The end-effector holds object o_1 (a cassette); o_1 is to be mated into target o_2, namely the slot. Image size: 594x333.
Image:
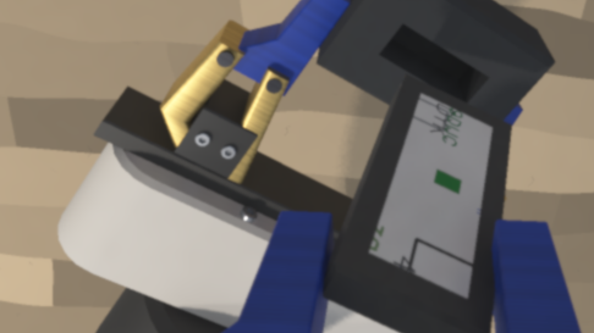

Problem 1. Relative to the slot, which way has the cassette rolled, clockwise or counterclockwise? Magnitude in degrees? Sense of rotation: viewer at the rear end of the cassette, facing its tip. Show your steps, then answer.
Across its tip, its midline runs from [402, 87] to [499, 134]
Matched to the slot, that would run from [408, 79] to [493, 140]
So it's rolled about 12° counterclockwise
Answer: Counterclockwise, 12°
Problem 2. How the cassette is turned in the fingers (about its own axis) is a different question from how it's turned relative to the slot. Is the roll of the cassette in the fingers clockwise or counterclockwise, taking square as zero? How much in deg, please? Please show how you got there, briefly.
Across its tip, its midline runs from [402, 87] to [499, 134]
Square in the fingers, that would run from [398, 102] to [505, 119]
So it's rolled about 22° clockwise
Answer: Clockwise, 22°
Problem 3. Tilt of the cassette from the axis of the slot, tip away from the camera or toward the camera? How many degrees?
Toward, 2°
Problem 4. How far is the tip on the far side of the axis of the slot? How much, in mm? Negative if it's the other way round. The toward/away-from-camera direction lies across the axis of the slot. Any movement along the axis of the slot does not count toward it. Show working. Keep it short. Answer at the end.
Tip at [451, 110], slot at [435, 66]
Gap along the axis ≈ 20.1 mm
Pushed straight in, it lands at [442, 68]
Its miss has a component of 3.5 px away from the camera
Scale that way ≈ 3.23 px/mm
Offset = 3.5 / 3.23 = 1.1 mm
Answer: +1.1
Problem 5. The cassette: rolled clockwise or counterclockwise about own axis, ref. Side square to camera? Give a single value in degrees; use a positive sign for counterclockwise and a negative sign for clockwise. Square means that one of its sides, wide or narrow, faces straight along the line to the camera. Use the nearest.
-14
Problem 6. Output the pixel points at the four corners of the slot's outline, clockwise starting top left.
[402, 23], [489, 77], [465, 106], [378, 54]
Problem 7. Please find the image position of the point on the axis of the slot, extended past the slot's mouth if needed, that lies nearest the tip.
[443, 108]
